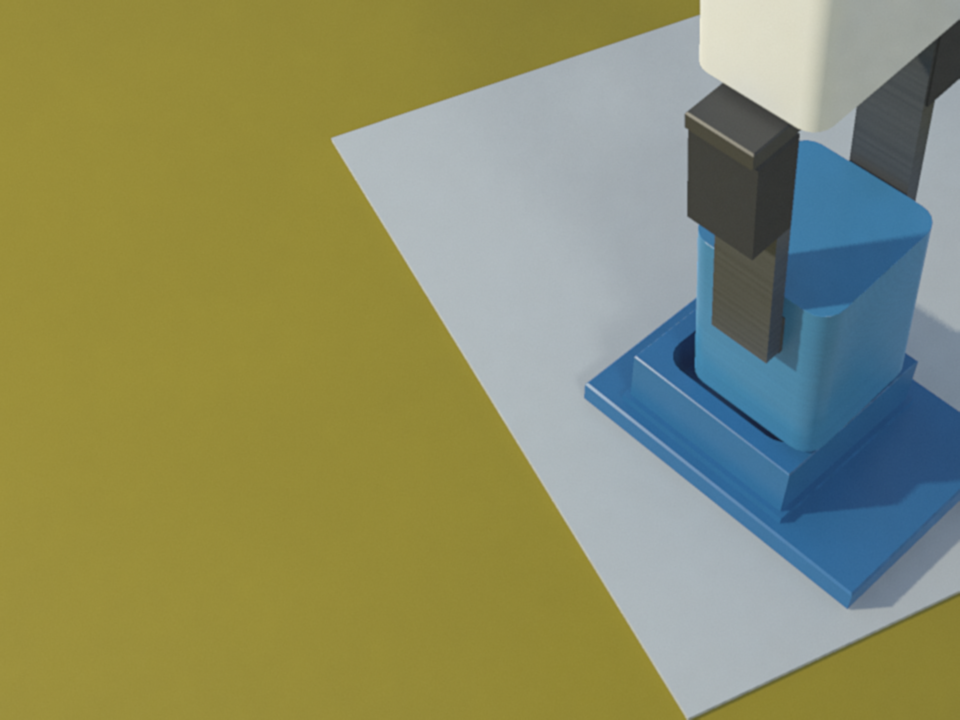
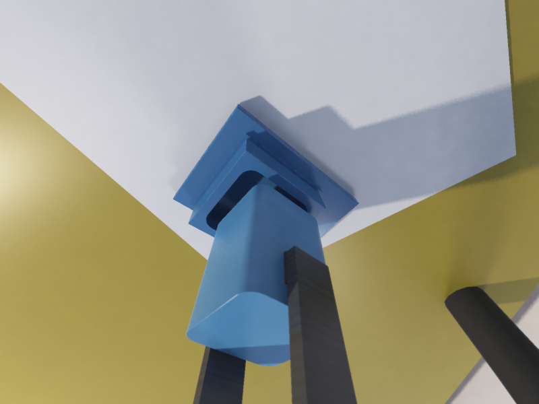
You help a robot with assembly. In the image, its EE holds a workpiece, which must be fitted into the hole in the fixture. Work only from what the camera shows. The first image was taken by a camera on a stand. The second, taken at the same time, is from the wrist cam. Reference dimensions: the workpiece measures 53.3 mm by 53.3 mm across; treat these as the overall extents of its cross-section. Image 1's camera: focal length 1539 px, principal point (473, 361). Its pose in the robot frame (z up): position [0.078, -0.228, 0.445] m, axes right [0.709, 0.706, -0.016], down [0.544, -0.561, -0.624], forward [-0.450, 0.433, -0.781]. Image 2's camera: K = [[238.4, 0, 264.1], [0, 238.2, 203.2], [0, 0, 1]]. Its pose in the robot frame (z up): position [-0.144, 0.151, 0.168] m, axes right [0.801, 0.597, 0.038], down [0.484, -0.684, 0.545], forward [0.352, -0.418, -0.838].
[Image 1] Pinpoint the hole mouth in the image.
(776, 358)
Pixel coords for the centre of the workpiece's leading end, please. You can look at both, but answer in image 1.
(798, 364)
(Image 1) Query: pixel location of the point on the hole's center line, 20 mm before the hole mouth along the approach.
(784, 320)
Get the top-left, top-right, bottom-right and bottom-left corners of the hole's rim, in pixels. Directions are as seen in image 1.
(662, 356), (766, 273), (890, 360), (786, 451)
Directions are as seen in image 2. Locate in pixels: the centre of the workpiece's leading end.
(266, 225)
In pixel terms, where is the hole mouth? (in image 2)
(256, 216)
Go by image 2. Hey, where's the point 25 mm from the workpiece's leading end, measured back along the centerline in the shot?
(265, 253)
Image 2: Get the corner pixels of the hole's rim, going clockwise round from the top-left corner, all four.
(248, 164), (312, 210), (262, 256), (201, 222)
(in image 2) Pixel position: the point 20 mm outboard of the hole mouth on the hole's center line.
(256, 235)
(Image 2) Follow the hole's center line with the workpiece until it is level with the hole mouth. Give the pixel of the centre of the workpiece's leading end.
(266, 222)
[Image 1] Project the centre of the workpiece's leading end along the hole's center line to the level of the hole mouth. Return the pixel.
(796, 372)
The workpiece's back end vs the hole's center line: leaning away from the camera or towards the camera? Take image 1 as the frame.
Towards
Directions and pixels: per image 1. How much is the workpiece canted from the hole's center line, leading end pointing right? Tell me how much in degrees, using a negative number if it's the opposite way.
4
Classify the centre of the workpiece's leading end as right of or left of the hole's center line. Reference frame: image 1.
Right
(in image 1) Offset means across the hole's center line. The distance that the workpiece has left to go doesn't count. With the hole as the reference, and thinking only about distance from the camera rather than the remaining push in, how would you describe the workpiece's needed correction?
Further from the camera
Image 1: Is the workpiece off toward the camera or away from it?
toward
